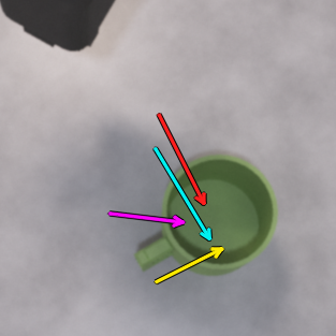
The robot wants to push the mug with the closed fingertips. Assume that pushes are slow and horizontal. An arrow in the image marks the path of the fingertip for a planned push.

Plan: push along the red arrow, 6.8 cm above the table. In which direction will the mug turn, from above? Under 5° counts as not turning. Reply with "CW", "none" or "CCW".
none
